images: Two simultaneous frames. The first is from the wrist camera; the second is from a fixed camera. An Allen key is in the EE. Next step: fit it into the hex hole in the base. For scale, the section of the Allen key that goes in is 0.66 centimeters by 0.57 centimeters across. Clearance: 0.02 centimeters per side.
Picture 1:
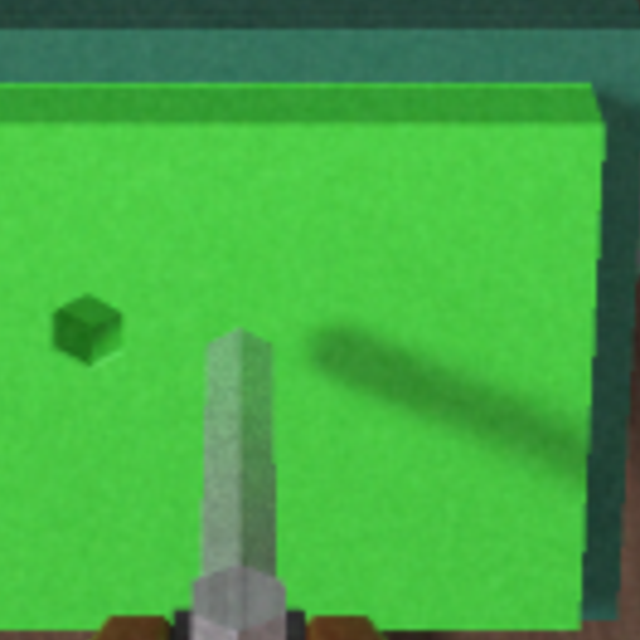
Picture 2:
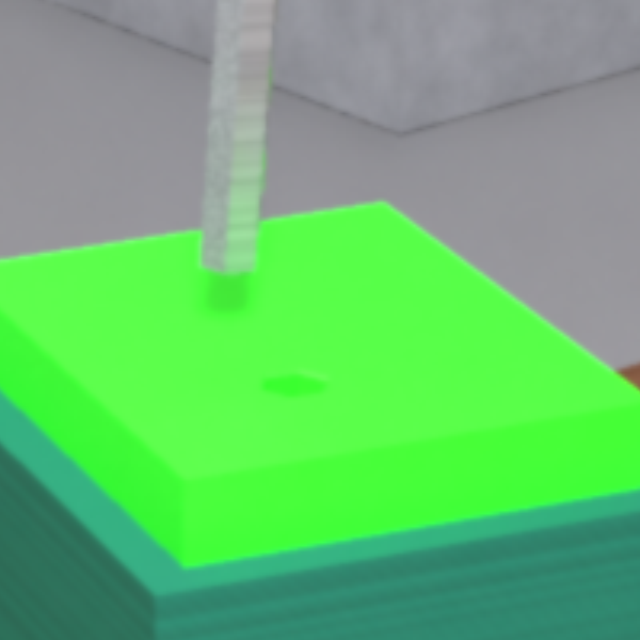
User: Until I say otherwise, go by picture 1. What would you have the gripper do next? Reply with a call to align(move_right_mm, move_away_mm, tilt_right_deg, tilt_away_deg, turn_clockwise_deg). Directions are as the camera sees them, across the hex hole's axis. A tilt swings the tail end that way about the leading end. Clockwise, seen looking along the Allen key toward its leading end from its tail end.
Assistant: align(-13.3, 2.5, 0, -4, 0)
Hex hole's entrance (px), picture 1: x=88, y=332
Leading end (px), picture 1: x=239, y=358
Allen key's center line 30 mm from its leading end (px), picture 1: x=238, y=572
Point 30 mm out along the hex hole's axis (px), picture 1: x=67, y=511
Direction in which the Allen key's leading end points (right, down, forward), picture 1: [0.00, -0.38, 0.92]
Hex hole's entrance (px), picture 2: x=294, y=383
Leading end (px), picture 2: x=228, y=267
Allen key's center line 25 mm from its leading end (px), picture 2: x=245, y=27
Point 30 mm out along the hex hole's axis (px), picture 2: x=299, y=95
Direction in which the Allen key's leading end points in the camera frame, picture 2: [-0.04, 0.87, 0.49]
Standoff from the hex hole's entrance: 8.0 mm
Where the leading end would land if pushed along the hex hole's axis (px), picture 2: x=227, y=341
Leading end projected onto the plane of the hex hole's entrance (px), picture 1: x=239, y=315
